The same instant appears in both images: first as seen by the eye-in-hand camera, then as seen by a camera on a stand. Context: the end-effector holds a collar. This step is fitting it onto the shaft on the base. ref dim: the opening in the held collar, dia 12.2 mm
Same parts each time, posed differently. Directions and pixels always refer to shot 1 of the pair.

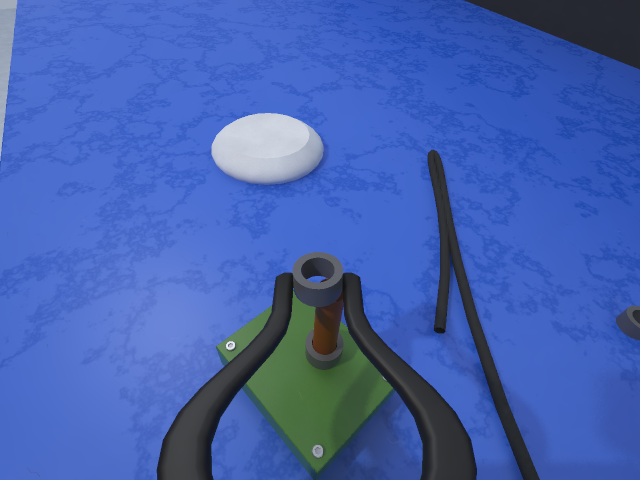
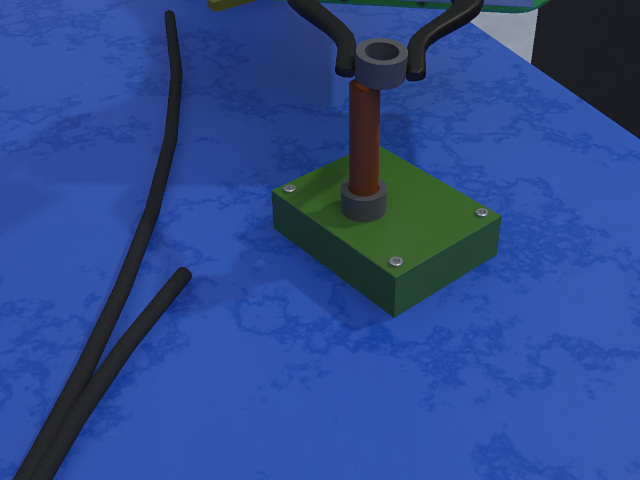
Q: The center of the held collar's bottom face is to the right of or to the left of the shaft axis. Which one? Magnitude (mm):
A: Left, 5.3 mm
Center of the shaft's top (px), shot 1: (331, 289)
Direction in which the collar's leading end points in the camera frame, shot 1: [0.00, 0.74, 0.67]

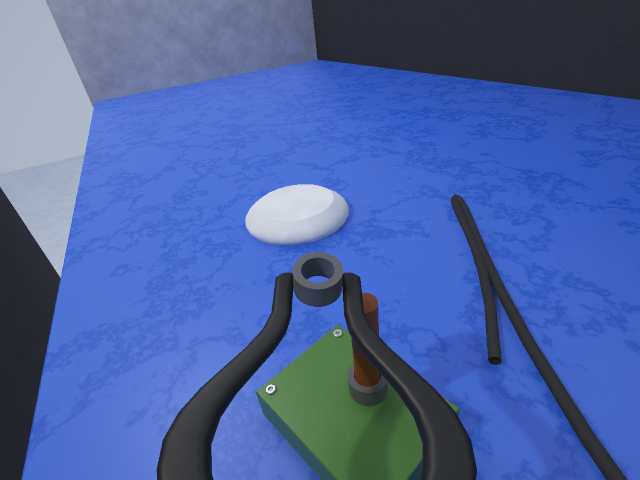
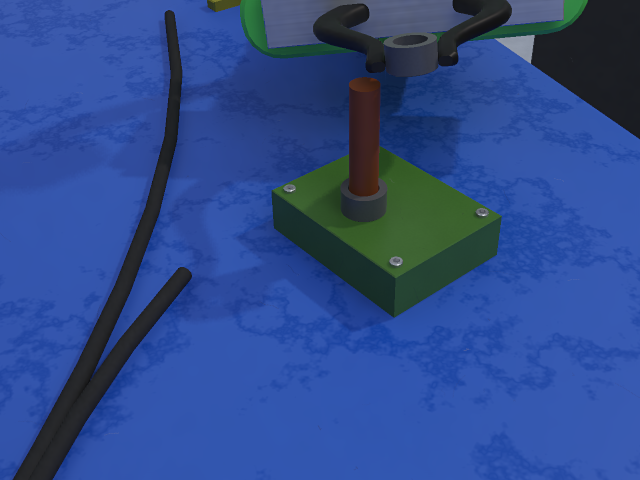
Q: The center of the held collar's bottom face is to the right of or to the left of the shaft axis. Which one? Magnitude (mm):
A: Left, 16.6 mm
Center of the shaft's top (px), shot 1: (363, 302)
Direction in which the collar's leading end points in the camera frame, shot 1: [0.00, 0.74, 0.67]

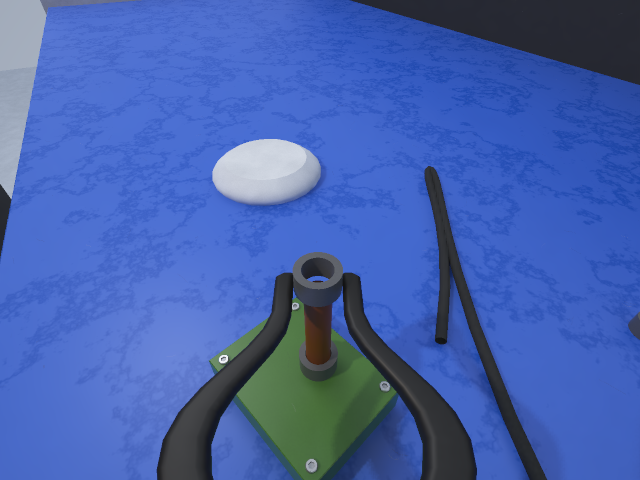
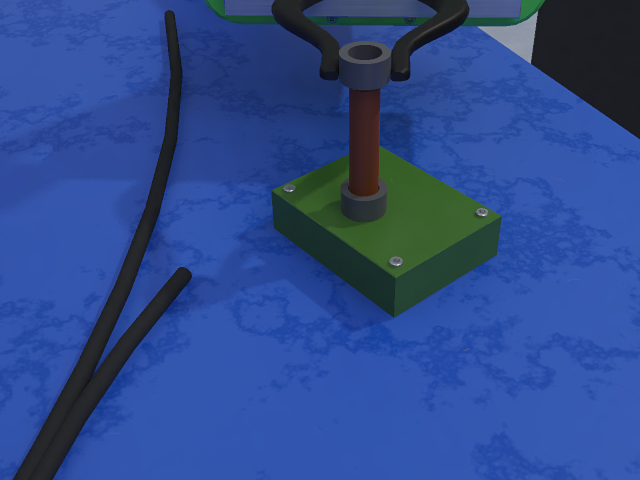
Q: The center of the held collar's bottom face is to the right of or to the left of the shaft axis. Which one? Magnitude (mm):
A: 0.0 mm
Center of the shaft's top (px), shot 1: (317, 291)
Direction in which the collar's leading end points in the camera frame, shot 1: [0.00, 0.74, 0.67]

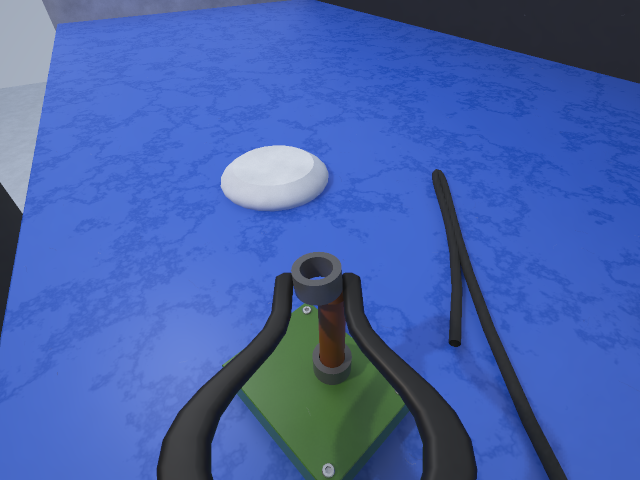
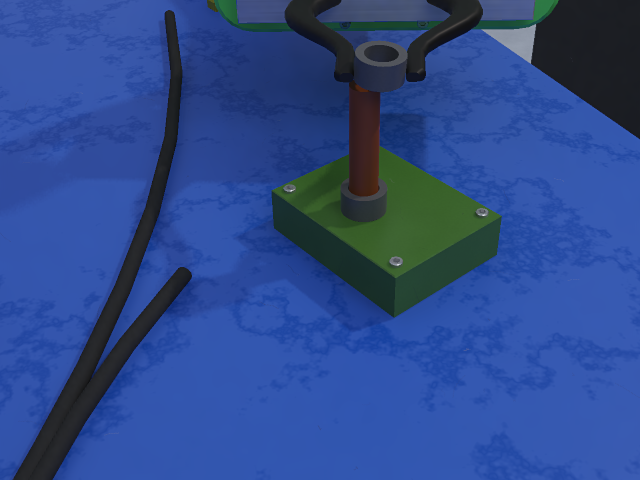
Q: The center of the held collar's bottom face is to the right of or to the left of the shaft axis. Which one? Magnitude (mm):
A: Left, 5.1 mm
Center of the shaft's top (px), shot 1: (332, 292)
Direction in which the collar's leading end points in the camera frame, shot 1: [0.08, 0.79, 0.61]

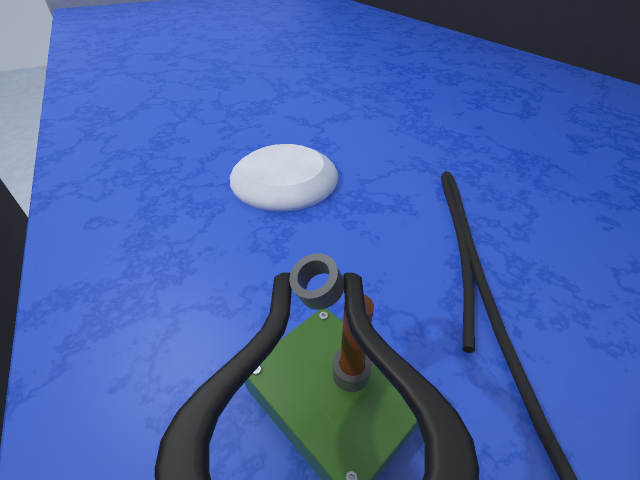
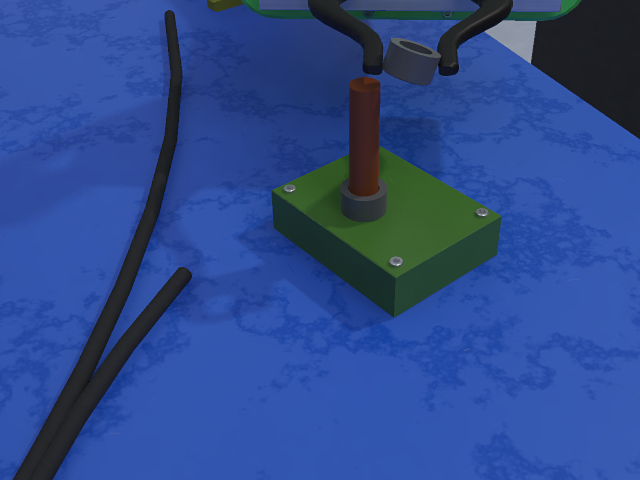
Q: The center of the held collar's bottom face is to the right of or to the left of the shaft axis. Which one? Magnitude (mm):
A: Left, 14.8 mm
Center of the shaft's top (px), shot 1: (359, 305)
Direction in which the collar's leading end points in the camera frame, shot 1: [0.30, 0.55, 0.78]

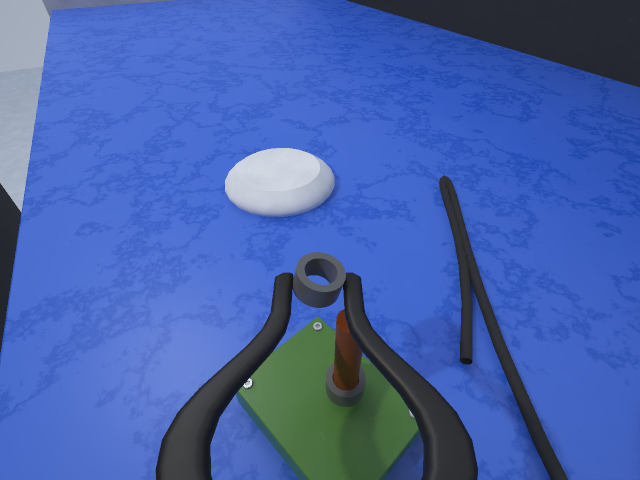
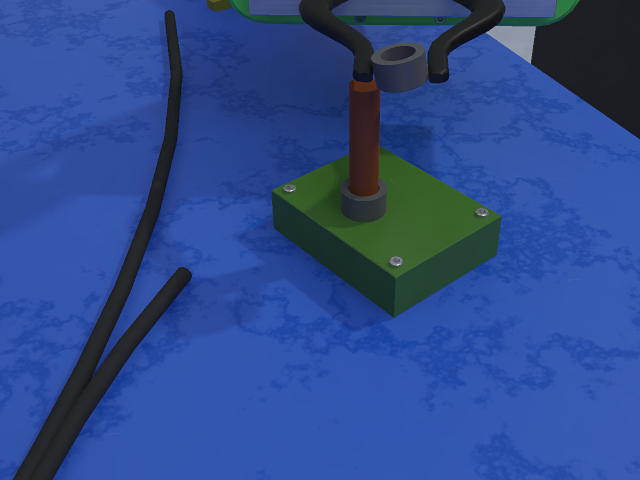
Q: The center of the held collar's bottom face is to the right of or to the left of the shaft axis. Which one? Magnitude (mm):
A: Left, 13.9 mm
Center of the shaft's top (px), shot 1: (351, 320)
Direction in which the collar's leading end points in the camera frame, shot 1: [-0.19, 0.69, 0.70]
